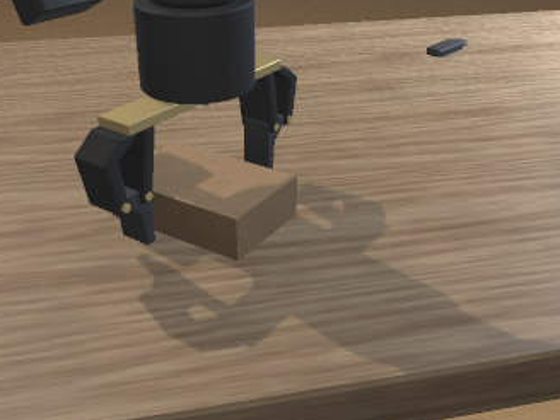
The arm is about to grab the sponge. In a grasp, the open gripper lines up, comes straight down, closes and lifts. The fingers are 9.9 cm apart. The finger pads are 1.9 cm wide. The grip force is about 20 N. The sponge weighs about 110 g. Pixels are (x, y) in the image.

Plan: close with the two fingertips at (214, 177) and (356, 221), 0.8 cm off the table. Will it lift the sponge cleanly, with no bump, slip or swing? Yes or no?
No
